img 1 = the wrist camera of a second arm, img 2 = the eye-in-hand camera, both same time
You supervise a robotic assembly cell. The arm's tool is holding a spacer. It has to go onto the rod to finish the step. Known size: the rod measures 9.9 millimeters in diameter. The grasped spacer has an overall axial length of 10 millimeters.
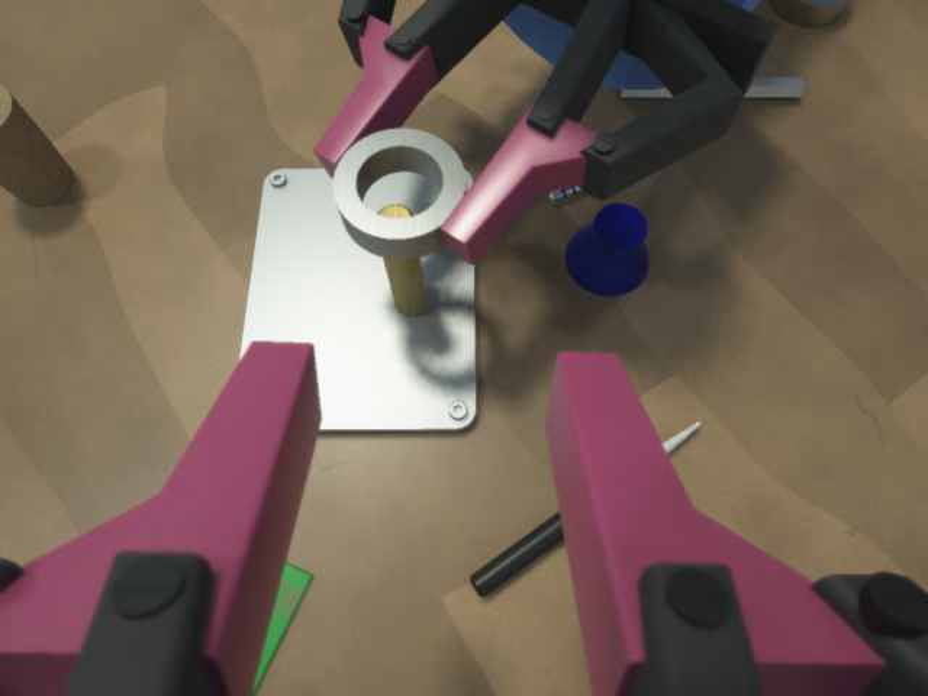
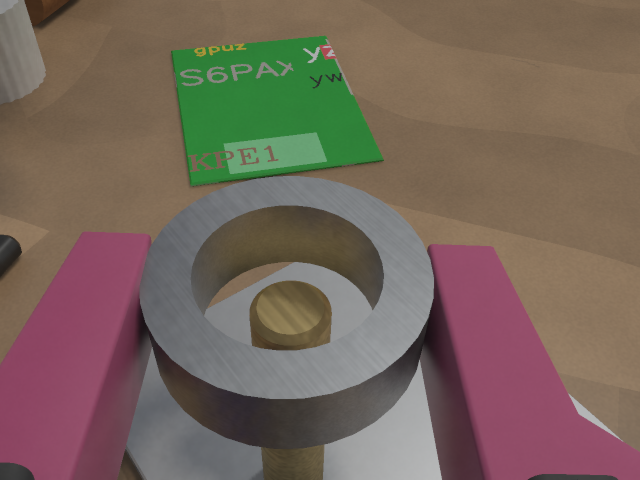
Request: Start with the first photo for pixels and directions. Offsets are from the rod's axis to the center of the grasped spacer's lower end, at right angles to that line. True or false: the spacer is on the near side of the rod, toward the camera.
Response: False
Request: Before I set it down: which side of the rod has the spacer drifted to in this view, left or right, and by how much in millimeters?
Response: Right, 3 millimeters
